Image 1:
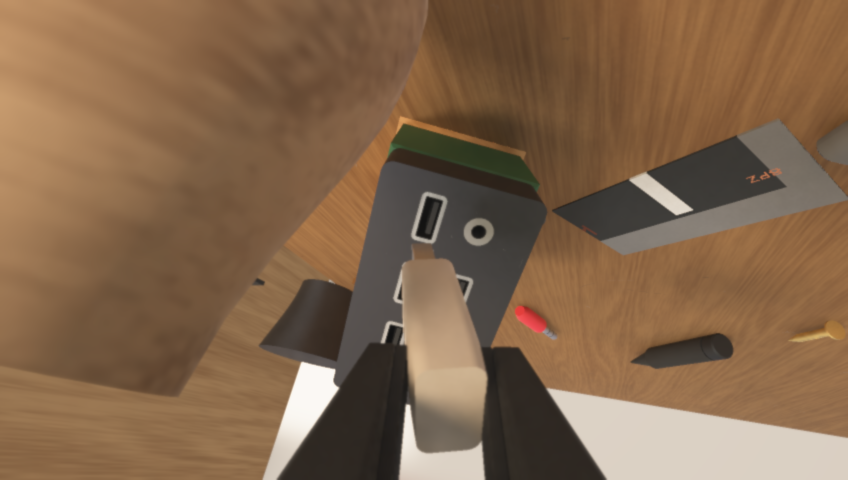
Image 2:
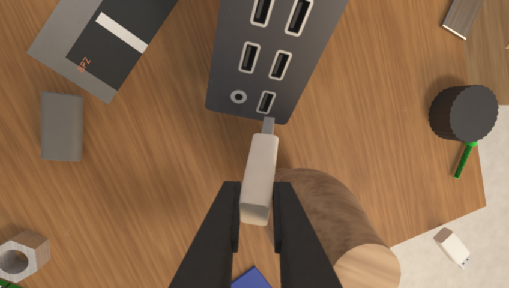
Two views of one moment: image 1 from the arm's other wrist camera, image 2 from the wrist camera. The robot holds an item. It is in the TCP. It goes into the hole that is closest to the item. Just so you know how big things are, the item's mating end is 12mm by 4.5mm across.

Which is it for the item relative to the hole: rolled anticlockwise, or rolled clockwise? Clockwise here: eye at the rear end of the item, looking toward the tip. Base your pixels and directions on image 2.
Anticlockwise
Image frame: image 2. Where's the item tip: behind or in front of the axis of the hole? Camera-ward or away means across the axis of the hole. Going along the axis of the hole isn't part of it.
In front
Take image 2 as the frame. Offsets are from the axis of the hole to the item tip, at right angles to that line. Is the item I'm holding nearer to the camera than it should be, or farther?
It's nearer than it should be.
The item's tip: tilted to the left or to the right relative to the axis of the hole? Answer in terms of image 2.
Right
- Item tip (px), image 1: (421, 266)
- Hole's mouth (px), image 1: (428, 218)
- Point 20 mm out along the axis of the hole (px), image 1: (425, 250)
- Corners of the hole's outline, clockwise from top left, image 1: (426, 195), (443, 200), (431, 240), (414, 236)
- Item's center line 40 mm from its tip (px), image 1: (447, 399)
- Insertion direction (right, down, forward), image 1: [0.06, -0.41, 0.91]
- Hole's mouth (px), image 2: (265, 102)
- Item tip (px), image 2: (268, 126)
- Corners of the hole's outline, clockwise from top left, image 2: (264, 92), (274, 94), (266, 112), (258, 110)
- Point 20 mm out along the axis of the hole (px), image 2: (266, 130)
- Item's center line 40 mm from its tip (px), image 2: (254, 208)
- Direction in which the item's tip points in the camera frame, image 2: [0.16, -0.74, 0.65]
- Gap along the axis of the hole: 21.2 mm
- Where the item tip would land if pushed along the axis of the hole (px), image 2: (267, 97)
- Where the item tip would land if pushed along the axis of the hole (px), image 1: (426, 230)
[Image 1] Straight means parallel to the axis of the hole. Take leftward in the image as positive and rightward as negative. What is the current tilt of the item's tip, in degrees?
9°
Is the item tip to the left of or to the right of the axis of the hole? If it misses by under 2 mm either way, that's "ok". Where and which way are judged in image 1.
ok
